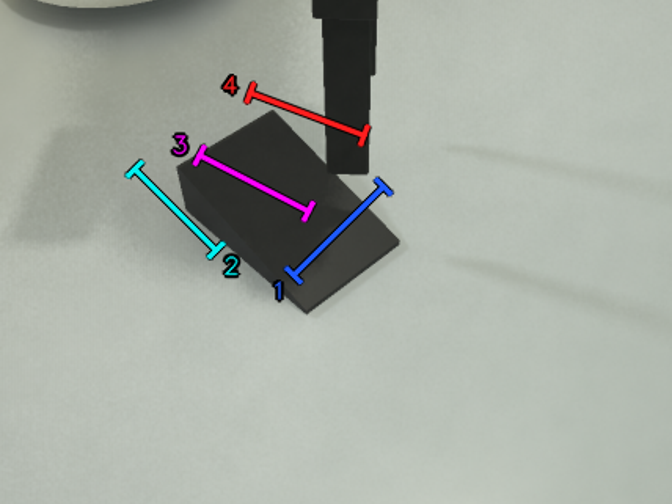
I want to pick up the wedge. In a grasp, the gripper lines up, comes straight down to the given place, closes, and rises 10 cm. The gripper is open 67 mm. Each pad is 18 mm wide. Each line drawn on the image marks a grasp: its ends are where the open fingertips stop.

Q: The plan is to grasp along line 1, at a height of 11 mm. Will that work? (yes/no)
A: no
